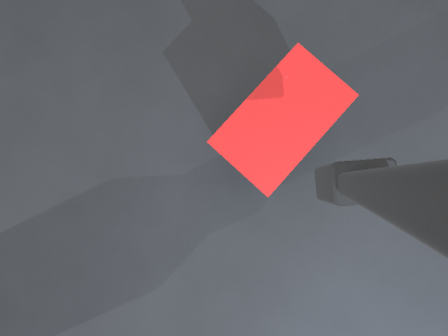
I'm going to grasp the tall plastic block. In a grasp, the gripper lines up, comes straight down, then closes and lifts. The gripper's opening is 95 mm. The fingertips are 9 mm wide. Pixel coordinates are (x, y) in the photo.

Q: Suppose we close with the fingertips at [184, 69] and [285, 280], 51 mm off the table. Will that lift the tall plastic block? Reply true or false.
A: false
